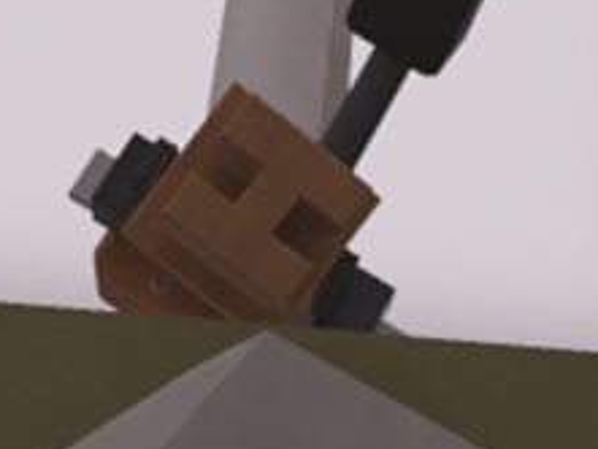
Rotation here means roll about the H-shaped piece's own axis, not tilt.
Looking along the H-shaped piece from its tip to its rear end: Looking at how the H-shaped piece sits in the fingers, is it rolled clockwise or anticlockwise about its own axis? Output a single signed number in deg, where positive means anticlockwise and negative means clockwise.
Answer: -7
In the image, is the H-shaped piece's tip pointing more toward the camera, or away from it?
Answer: Toward
